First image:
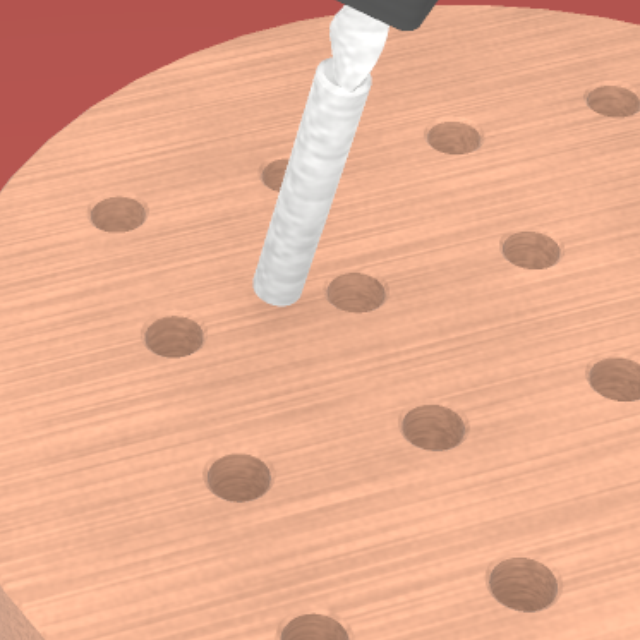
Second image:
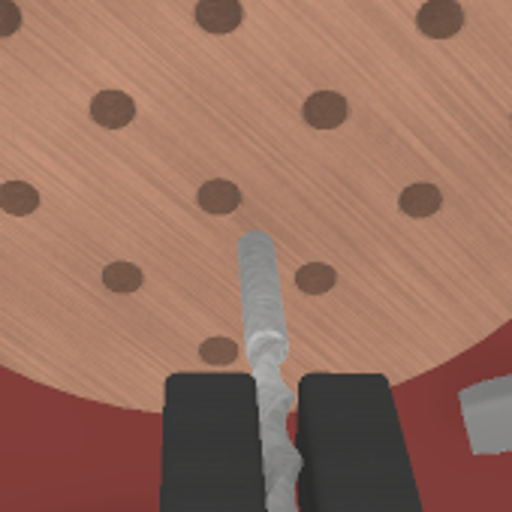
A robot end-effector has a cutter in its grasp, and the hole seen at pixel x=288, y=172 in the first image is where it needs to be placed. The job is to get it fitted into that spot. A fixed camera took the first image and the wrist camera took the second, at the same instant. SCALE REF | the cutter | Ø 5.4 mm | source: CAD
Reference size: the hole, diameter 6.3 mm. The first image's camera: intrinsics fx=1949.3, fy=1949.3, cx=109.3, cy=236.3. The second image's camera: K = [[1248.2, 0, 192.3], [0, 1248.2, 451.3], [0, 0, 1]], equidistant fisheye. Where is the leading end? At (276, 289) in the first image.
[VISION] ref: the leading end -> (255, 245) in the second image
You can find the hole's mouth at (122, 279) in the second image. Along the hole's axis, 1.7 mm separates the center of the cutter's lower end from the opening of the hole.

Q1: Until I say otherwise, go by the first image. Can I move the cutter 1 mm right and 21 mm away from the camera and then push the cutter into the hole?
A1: Not yet. Swing the cutter's tail end 10.6° left and 6.3° away from the camera, pivoting on its leading end. Then make that move, and guide it straight in.
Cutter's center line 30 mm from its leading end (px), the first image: (338, 93)
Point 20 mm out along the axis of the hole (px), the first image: (292, 32)
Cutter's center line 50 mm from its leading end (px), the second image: (275, 424)
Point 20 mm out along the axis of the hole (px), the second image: (113, 366)
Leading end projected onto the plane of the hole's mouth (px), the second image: (255, 239)
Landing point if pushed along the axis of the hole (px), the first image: (276, 300)
